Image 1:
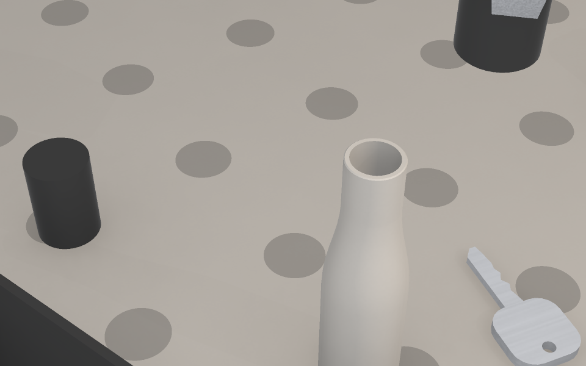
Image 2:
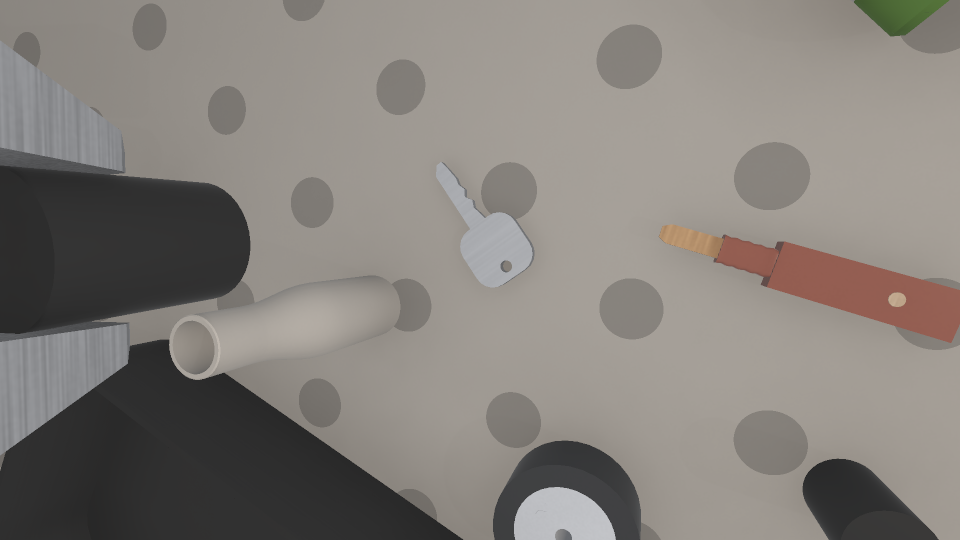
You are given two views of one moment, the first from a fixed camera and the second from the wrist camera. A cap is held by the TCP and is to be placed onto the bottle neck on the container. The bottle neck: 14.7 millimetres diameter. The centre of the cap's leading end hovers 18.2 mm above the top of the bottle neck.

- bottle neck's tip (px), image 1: [375, 158]
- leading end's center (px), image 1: [496, 46]
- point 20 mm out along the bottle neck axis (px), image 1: [381, 88]
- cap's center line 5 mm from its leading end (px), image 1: [499, 28]
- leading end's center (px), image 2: [204, 241]
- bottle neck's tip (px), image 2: [193, 347]
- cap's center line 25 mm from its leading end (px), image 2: [37, 249]
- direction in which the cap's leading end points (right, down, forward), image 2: [0.31, -0.09, 0.95]
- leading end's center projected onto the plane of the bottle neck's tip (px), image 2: [278, 241]
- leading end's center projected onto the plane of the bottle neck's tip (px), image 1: [485, 108]

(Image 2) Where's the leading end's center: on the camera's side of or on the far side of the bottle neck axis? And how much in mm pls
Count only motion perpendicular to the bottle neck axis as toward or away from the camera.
camera's side, 27 mm

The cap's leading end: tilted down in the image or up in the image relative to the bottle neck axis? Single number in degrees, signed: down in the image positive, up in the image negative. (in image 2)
-2.5

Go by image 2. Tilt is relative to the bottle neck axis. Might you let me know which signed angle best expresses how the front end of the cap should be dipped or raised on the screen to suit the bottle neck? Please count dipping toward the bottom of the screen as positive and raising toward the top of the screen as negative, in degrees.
+2.5°

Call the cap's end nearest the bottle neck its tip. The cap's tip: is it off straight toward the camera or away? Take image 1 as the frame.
Away, by 2.5°.

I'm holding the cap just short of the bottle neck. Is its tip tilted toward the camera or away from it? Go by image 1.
Away from the camera.
